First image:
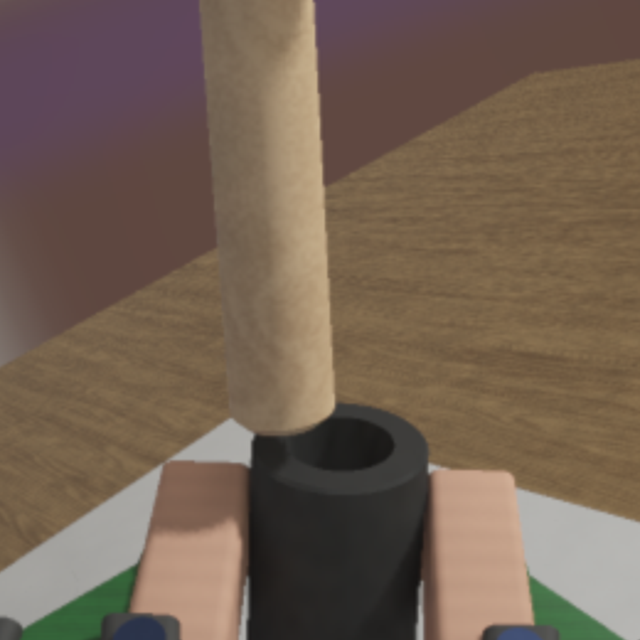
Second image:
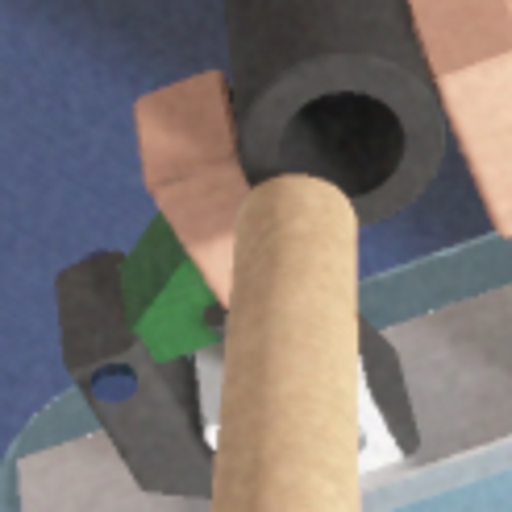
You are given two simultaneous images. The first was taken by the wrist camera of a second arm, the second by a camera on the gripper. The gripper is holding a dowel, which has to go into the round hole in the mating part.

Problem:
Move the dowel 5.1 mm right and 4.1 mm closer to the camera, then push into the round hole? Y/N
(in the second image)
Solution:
No. Tilt the dowel's rear end 6° right, pivoting on its leading end. Then make that move, and slide it straight in.
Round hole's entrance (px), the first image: (340, 442)
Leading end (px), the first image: (283, 416)
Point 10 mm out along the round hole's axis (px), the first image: (344, 353)
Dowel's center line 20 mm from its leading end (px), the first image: (270, 223)
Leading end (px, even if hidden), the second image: (296, 218)
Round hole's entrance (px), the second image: (342, 146)
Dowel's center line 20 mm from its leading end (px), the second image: (290, 359)
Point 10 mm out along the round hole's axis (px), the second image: (354, 207)
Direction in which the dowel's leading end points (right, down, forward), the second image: [0.00, -0.48, 0.88]
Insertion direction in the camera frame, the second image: [-0.10, -0.48, 0.87]
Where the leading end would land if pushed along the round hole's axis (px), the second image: (292, 193)
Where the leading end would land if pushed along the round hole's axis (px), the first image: (281, 454)
